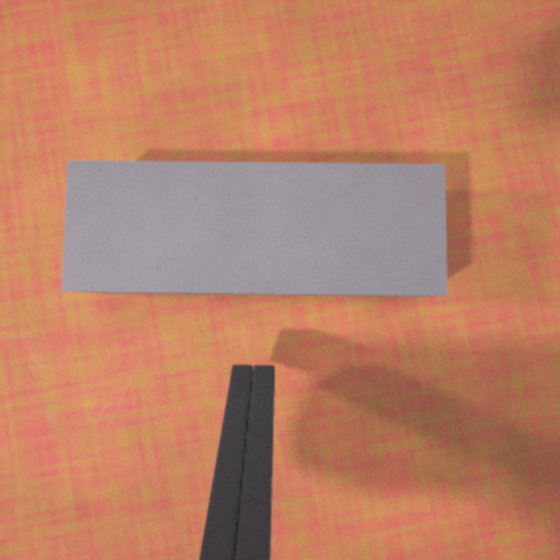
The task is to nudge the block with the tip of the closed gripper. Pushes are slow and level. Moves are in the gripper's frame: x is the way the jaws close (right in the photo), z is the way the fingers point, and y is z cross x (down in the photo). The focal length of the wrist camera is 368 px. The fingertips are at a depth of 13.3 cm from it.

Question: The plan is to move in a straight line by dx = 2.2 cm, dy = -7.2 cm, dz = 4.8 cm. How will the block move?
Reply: It slides, and turns counterclockwise by about 40° (seen from above).
